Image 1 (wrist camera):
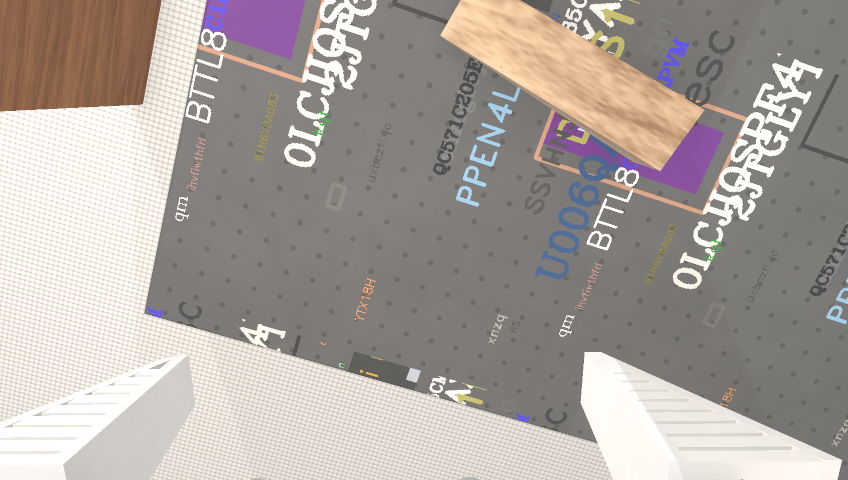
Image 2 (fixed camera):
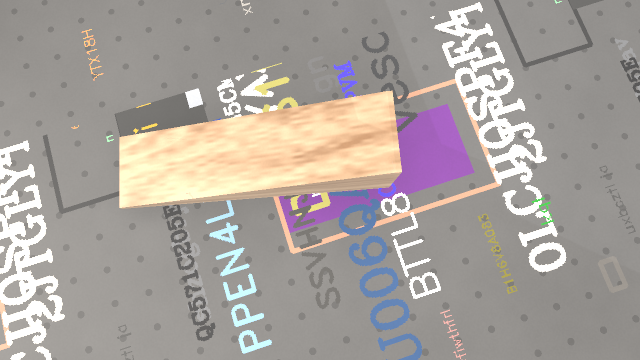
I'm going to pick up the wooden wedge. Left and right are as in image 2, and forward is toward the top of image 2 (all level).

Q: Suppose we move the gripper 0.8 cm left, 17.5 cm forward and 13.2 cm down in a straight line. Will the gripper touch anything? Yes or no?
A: No
